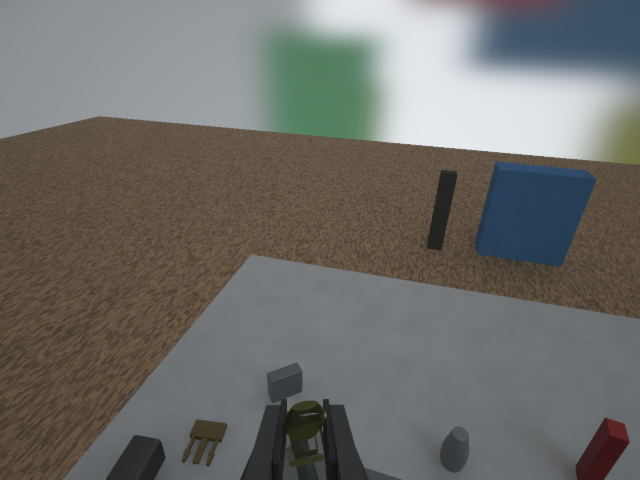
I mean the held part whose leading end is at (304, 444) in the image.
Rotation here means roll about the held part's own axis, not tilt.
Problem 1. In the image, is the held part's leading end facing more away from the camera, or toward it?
Away

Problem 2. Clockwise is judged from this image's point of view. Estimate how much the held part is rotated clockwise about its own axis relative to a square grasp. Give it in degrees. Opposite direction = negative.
-10

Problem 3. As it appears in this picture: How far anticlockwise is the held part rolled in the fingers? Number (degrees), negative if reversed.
+10

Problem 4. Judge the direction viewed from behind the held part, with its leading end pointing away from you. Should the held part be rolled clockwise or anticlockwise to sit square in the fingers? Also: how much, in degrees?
10 degrees clockwise

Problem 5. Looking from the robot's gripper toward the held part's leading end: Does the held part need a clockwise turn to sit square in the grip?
Yes
